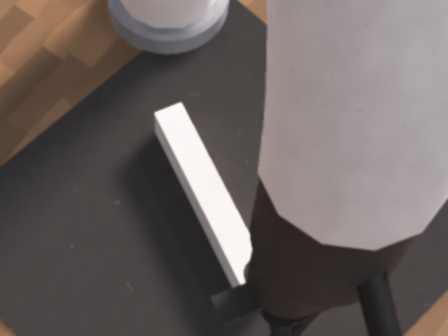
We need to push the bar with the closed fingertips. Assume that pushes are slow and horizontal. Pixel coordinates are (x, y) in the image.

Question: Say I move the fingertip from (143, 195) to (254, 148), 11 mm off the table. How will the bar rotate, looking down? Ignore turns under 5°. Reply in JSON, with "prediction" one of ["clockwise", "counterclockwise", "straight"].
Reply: {"prediction": "clockwise"}
